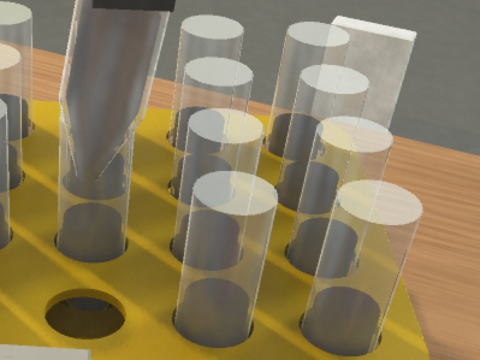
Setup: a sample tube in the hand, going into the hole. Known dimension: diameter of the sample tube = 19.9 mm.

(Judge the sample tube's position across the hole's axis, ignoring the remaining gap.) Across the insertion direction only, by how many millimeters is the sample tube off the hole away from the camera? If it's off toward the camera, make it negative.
+5.3 mm
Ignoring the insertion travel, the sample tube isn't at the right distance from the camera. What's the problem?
It's too far from the camera.
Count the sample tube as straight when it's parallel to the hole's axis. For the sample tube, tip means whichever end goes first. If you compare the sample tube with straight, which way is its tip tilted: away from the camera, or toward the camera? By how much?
Toward the camera, 3 degrees
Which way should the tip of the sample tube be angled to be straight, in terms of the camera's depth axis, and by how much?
Away from the camera, 3°
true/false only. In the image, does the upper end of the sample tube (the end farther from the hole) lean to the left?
false
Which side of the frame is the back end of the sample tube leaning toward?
Right
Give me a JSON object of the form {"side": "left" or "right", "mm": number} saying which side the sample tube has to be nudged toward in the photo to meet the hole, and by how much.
{"side": "right", "mm": 1.2}
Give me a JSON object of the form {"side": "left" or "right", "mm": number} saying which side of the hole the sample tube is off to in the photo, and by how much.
{"side": "left", "mm": 1.2}
